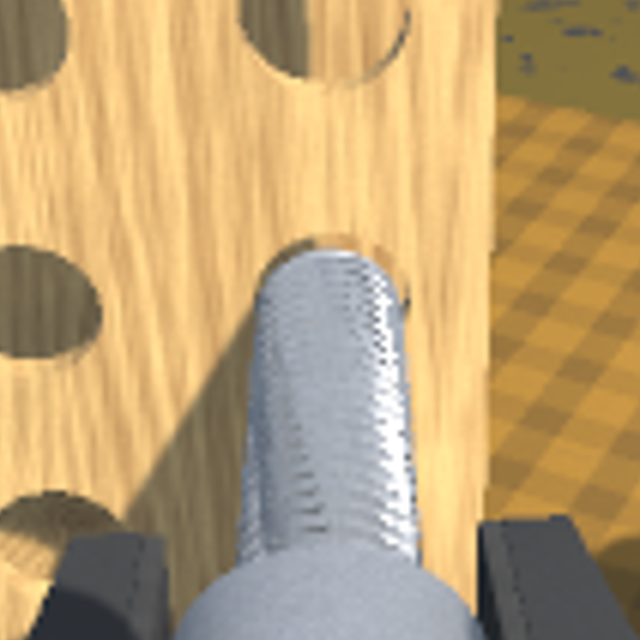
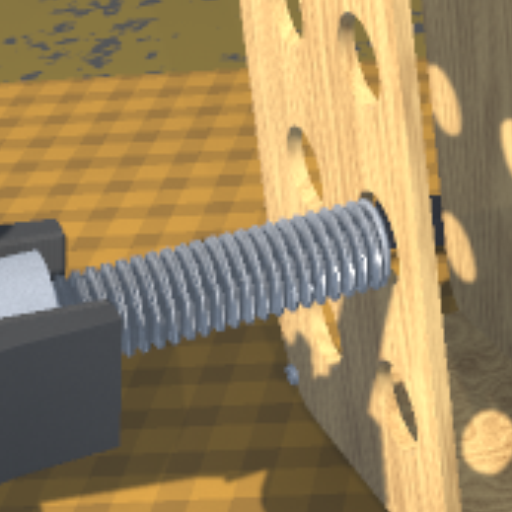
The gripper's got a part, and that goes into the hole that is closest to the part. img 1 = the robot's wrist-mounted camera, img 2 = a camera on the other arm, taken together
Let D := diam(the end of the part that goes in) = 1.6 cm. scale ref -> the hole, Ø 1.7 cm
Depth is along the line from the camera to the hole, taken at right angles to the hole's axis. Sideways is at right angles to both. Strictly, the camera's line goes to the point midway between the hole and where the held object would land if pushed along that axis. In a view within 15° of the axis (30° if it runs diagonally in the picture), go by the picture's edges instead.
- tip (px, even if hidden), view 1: x=329, y=308
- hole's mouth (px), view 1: x=332, y=300
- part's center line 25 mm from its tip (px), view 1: x=329, y=439
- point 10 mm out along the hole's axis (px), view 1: x=335, y=352
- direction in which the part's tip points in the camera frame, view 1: [0.00, -0.44, 0.90]
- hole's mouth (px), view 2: x=377, y=238
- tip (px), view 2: x=374, y=242
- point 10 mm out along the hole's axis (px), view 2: x=325, y=255
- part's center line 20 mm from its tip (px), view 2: x=266, y=270
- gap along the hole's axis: 0.6 mm
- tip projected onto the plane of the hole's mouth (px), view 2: x=377, y=241
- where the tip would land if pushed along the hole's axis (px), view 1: x=329, y=305

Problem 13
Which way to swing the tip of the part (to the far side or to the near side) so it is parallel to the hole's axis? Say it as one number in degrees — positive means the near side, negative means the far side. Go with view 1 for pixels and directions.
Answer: 3

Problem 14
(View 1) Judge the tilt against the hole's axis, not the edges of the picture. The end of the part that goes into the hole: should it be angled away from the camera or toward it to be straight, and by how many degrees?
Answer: Toward the camera, 3°

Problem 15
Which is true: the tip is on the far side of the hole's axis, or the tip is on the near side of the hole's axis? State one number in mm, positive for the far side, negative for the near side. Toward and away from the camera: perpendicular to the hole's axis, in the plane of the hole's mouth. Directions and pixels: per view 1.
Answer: 0.7

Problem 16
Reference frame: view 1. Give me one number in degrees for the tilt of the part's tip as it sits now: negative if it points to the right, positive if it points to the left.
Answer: -2°

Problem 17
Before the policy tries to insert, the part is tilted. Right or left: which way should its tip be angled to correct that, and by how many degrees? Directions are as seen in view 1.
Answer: Left, 2 degrees
